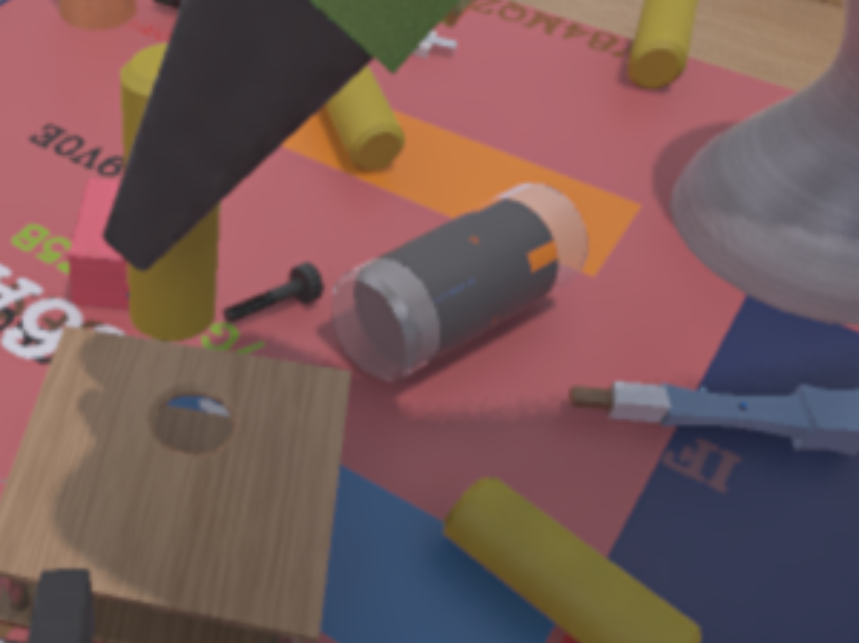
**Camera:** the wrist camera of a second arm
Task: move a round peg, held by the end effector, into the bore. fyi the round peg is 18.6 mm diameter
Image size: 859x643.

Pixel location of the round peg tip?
x=172, y=320
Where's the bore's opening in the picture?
x=194, y=419
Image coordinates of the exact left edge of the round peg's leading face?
x=139, y=319
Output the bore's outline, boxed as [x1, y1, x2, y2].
[155, 388, 234, 450]
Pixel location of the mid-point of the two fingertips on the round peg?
x=164, y=209
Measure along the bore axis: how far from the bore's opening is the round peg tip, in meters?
0.027 m
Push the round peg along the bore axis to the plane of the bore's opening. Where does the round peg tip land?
x=168, y=397
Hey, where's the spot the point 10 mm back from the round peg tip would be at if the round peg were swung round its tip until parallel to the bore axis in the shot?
x=173, y=286
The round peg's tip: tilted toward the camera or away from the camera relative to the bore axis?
toward
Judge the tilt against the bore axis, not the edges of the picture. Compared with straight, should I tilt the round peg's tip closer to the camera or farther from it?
Farther from the camera.
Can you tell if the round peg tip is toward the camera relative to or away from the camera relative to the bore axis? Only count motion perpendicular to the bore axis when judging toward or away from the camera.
away
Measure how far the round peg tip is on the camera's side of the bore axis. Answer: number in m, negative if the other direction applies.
-0.006
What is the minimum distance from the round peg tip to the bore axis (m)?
0.009
